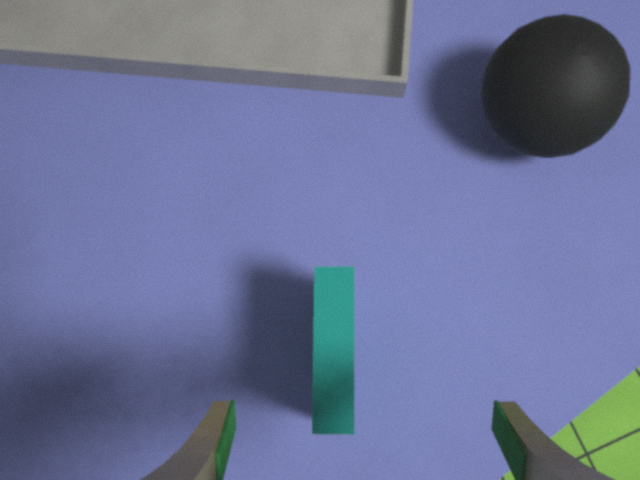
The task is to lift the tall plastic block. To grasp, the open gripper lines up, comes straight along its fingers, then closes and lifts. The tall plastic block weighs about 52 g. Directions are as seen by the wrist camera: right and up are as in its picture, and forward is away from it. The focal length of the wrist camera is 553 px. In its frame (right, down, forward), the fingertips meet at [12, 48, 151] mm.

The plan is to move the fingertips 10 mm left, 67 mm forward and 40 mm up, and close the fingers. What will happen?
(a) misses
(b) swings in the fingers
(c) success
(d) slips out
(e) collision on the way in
c

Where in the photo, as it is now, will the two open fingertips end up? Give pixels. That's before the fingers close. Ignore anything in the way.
[236, 260] and [414, 259]

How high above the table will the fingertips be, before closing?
58 mm
